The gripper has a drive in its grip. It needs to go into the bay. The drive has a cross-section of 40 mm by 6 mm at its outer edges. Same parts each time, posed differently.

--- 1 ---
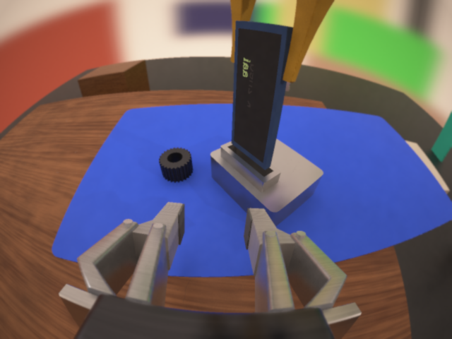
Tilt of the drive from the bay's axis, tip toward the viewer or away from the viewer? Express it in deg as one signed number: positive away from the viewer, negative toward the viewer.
0
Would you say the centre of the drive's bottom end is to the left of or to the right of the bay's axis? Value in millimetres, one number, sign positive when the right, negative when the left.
0
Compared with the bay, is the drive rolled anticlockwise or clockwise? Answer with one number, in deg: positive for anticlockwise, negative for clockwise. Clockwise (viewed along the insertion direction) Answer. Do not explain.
0
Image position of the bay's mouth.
(249, 158)

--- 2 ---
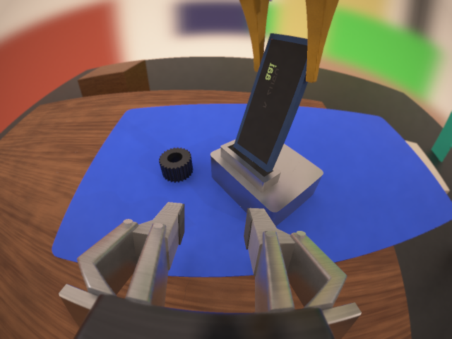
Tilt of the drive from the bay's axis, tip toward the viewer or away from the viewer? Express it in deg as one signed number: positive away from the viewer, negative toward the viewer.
-17
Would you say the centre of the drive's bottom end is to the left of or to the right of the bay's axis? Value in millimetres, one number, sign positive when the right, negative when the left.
2
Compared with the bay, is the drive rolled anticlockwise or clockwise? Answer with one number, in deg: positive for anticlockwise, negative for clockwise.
-1
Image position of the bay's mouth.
(249, 158)

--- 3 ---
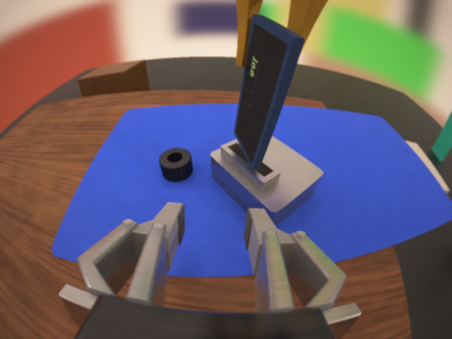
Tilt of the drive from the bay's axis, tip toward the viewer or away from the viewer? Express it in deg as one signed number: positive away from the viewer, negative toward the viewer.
11
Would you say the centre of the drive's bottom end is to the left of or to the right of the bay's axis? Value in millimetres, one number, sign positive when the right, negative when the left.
-4
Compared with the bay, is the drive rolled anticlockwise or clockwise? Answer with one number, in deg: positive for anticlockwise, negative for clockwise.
-18
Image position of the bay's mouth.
(249, 158)

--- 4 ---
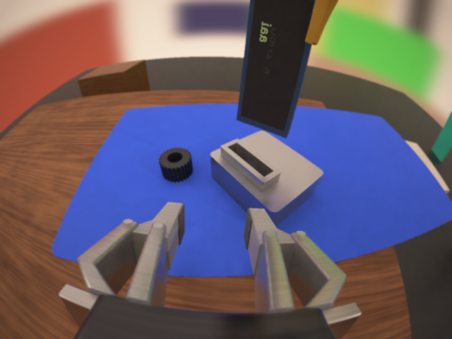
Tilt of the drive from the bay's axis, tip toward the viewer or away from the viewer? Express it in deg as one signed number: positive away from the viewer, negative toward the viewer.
-1
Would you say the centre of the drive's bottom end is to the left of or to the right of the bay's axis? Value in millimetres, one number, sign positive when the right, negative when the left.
7
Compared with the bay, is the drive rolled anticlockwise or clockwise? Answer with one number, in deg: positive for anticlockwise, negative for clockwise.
23
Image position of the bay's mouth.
(249, 158)

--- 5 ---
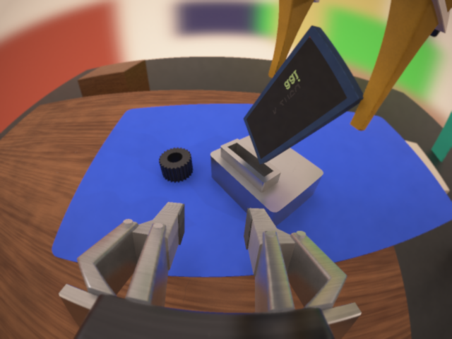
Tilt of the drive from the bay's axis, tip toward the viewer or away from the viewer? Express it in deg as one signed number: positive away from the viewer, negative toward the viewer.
30
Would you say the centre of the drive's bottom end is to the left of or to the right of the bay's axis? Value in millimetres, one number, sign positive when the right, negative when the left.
2
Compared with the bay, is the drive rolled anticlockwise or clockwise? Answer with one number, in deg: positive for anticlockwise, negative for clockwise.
-15
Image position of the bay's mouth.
(249, 158)

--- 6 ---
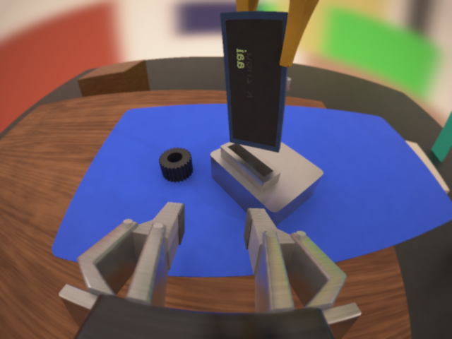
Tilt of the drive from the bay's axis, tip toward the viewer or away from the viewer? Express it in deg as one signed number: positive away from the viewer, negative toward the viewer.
0
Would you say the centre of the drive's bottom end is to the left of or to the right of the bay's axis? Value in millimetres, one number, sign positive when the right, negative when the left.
3
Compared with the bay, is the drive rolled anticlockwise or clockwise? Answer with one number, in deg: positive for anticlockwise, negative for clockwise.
29
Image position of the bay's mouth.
(249, 158)

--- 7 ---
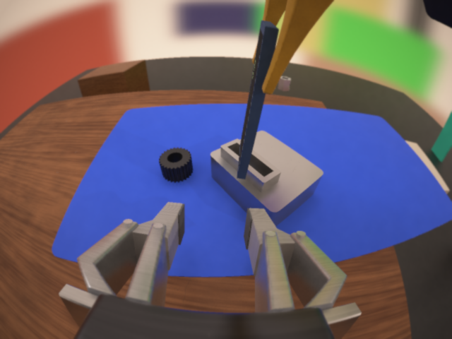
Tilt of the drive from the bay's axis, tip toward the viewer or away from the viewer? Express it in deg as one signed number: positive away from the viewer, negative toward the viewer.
3
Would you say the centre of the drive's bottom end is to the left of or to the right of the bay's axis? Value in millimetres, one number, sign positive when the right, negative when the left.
-5
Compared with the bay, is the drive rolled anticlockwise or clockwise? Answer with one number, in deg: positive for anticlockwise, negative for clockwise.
-43
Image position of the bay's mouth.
(249, 158)
